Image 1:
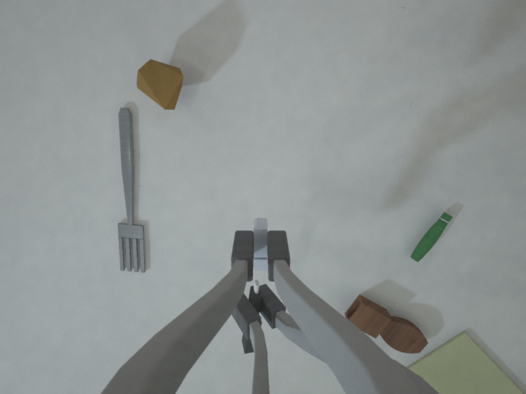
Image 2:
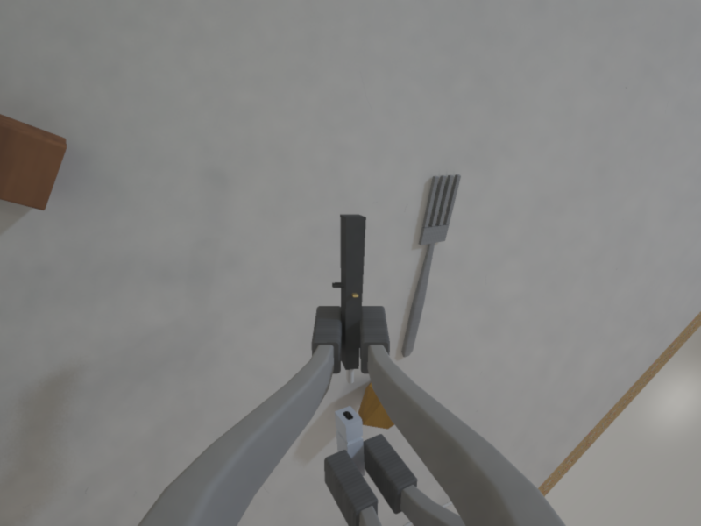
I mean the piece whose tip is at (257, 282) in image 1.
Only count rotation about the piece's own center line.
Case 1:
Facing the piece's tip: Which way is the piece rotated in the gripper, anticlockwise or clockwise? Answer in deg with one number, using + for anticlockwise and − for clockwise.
-14
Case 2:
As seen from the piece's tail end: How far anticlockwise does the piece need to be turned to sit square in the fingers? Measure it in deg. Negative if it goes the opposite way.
-14
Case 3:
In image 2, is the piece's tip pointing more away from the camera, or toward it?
Away
